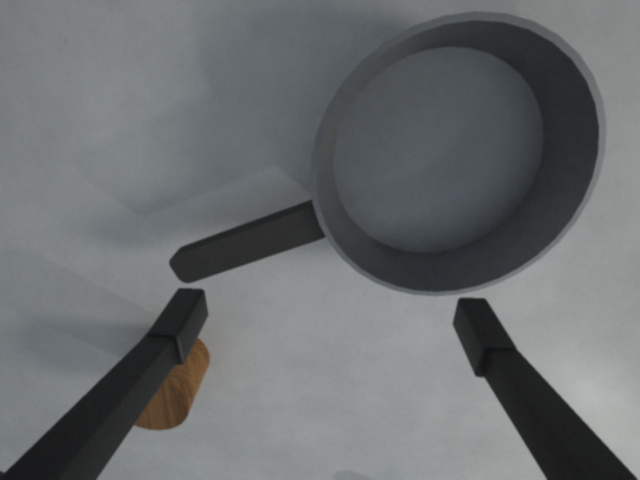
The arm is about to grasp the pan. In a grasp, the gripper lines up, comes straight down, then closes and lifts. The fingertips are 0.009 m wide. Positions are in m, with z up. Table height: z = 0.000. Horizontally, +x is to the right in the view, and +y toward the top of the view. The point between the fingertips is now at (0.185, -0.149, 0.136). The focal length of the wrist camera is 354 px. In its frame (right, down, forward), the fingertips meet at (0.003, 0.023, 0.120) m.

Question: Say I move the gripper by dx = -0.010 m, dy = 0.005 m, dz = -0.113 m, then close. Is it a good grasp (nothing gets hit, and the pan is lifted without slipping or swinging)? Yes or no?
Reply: No
